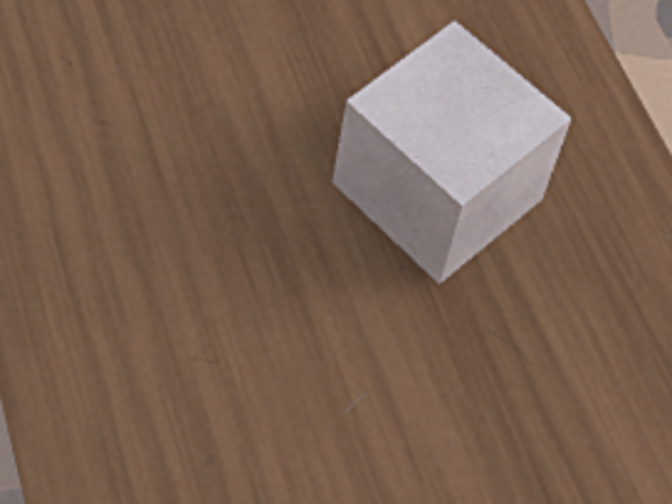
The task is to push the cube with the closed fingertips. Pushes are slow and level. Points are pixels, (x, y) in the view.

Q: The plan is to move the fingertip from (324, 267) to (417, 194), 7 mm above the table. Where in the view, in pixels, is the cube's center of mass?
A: (447, 151)

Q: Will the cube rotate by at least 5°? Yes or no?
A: No
